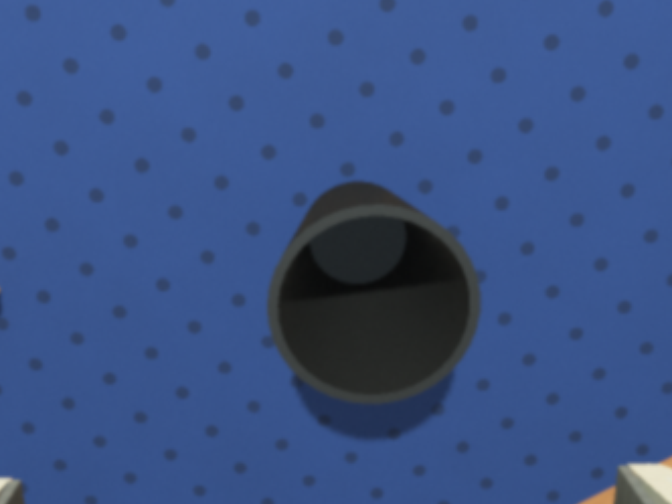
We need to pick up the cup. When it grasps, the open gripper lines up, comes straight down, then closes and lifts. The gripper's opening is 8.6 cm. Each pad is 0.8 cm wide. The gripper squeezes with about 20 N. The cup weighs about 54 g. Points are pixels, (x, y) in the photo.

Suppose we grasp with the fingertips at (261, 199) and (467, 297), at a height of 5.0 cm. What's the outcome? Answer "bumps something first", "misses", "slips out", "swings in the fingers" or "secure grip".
secure grip
